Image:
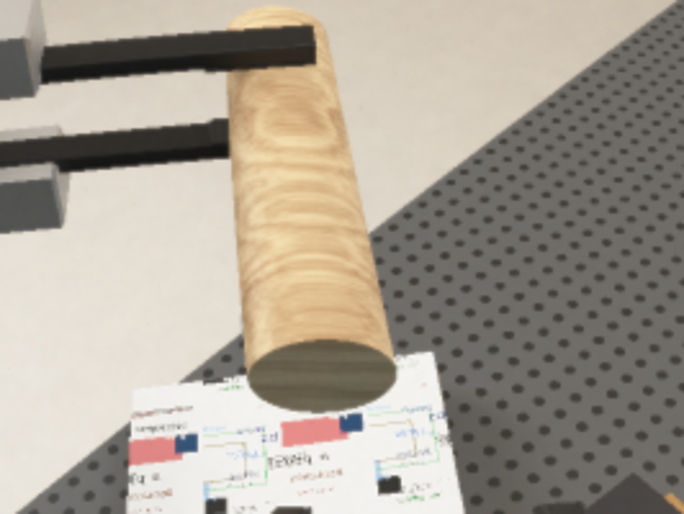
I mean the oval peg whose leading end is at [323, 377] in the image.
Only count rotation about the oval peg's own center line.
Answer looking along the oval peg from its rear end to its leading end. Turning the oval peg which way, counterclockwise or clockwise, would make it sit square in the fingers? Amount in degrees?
10° clockwise
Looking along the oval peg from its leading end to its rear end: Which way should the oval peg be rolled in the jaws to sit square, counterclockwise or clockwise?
Counterclockwise
